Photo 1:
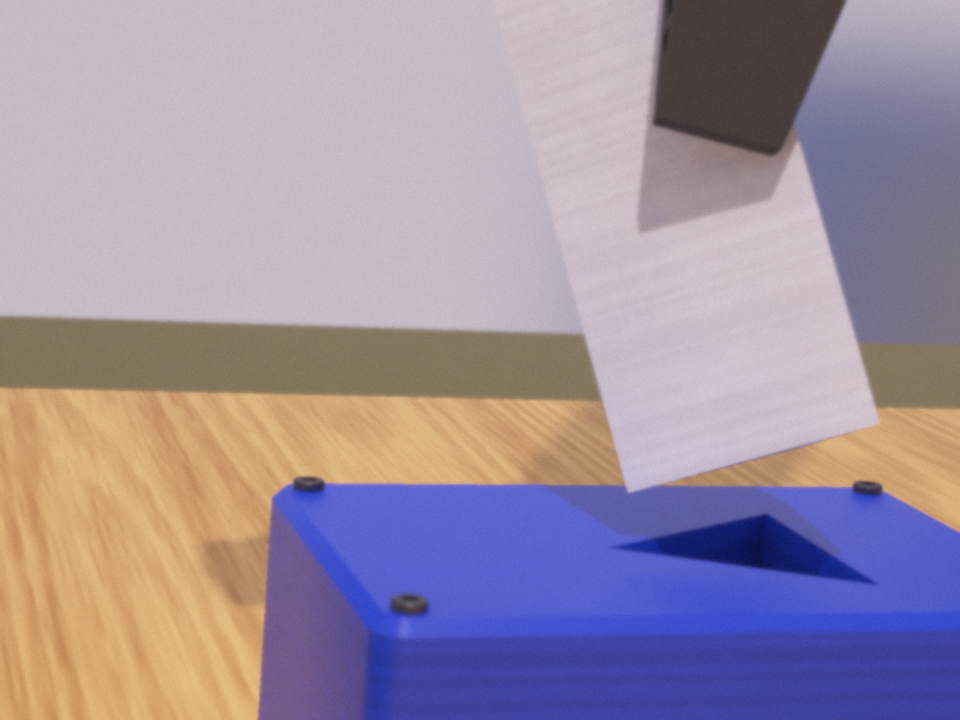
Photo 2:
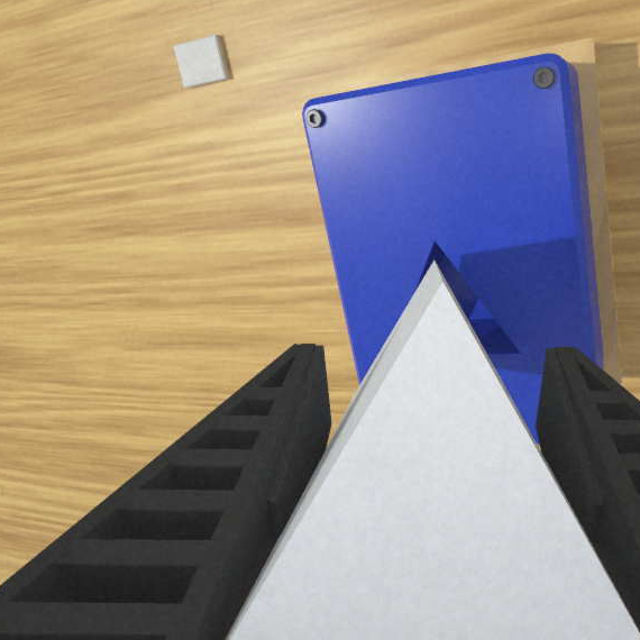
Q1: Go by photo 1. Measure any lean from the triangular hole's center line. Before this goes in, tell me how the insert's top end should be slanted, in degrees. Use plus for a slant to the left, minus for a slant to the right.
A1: -22°
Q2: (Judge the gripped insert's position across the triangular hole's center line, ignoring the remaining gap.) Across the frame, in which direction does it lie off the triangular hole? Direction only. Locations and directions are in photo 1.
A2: right
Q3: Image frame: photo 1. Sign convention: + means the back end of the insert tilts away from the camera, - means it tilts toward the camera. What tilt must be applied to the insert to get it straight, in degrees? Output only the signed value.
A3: -13
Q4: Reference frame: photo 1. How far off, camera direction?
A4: 0.8 mm too far from the camera.
